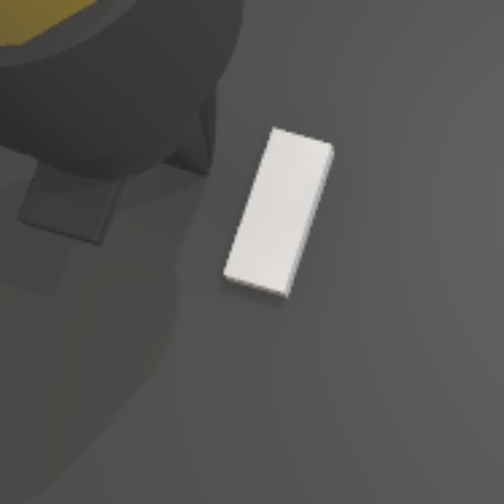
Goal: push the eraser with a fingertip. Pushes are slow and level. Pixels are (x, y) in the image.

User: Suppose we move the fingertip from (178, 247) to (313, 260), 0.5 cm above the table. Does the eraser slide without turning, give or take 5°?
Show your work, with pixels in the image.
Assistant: In the image, it goes mostly right.
The center of mass is at (280, 212).
The push's line passes below the center of mass.
Pushing right, below the center of mass, turns it counterclockwise.
Answer: No.
